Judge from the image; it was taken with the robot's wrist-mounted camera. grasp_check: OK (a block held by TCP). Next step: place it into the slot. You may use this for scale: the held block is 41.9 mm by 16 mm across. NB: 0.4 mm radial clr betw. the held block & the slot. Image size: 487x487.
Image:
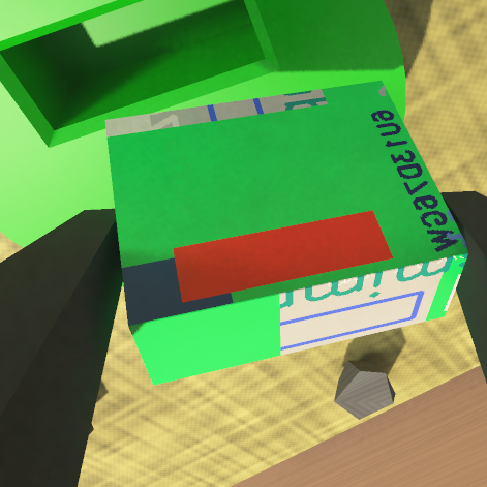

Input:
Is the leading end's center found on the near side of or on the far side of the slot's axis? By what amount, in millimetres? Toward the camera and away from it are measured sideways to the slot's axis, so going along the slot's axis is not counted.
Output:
1.8 mm to the far side

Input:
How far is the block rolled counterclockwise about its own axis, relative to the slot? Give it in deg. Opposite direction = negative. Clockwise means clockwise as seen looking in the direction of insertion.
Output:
-16

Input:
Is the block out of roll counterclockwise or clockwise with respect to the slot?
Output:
Clockwise

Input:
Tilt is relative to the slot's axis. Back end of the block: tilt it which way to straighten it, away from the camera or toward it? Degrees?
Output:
Toward the camera, 11°

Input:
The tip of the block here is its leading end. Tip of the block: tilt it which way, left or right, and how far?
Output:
9° to the right

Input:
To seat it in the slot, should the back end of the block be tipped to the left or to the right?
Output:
left

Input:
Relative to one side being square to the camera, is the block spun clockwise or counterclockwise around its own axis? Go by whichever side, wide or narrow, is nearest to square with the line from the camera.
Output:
Clockwise
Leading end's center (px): (252, 138)
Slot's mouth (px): (136, 60)
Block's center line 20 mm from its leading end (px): (281, 233)
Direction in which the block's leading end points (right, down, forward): [-0.28, -0.78, 0.56]
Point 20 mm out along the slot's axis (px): (126, 117)
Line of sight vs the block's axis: 44°
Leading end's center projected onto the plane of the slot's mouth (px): (245, 78)
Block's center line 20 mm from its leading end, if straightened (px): (261, 215)
